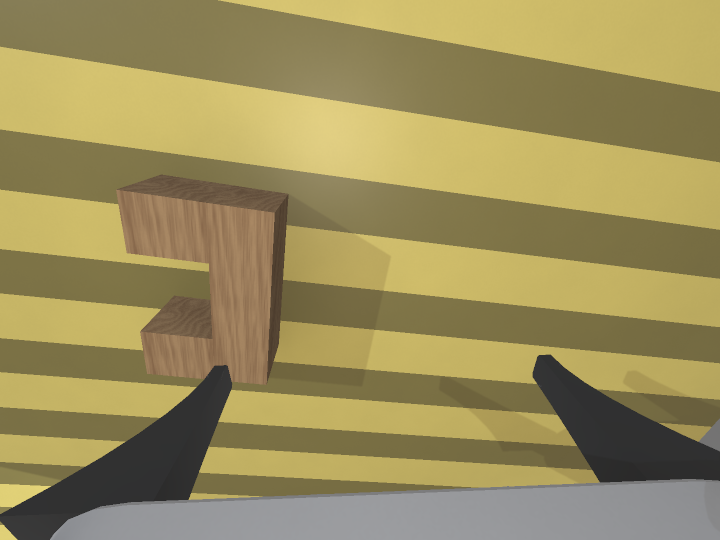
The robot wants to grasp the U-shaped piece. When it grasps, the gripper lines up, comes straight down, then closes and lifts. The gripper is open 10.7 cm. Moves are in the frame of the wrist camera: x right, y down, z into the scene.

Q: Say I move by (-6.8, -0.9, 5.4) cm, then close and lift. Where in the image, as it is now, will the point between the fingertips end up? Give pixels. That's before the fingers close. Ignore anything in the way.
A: (244, 319)

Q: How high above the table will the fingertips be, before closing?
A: 0.7 cm

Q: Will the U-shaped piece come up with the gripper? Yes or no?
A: Yes
